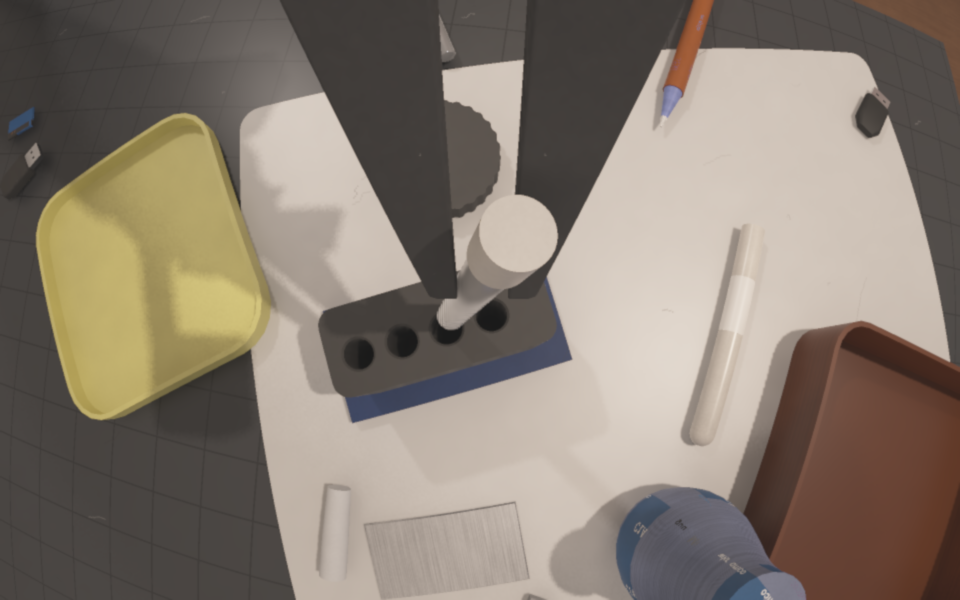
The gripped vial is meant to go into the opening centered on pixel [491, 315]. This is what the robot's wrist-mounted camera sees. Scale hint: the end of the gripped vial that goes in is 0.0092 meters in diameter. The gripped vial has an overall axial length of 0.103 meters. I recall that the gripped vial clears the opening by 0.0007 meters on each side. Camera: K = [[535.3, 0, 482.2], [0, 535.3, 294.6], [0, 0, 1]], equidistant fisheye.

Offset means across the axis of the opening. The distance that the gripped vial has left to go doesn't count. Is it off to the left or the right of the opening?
left

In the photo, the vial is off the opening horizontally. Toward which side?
The left side
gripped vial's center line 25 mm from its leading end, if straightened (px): (445, 306)
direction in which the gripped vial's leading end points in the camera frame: [-0.15, 0.15, 0.98]
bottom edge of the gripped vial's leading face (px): (450, 328)
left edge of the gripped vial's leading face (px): (438, 315)

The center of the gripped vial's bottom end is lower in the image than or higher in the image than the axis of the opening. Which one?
lower

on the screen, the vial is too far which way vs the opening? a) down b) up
a
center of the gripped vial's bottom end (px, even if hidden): (451, 315)
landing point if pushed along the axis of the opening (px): (451, 317)

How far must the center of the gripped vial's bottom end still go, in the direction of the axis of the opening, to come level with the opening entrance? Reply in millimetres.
Unclear from nearly end-on: roughly 0 to 15 mm. A side view would settle it.

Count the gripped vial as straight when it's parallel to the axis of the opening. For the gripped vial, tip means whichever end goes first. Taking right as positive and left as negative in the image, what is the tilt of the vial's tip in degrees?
-9°

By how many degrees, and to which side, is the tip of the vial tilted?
9° to the left
